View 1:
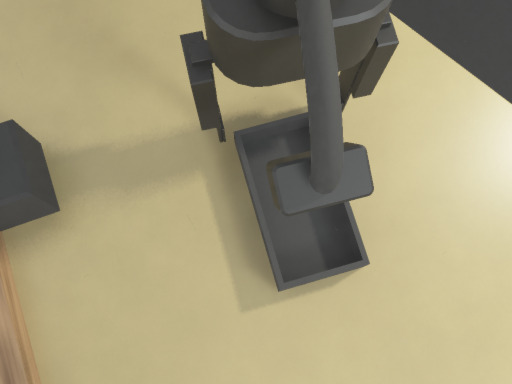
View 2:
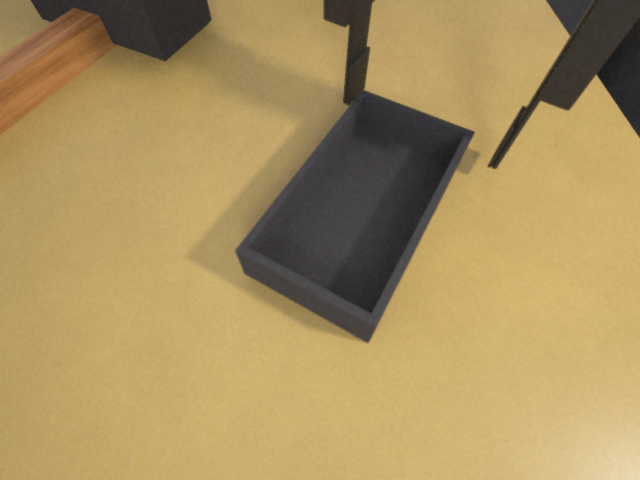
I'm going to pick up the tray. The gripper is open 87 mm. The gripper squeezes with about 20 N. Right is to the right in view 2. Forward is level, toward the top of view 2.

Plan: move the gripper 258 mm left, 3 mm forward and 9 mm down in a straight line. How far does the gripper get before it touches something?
About 16 mm
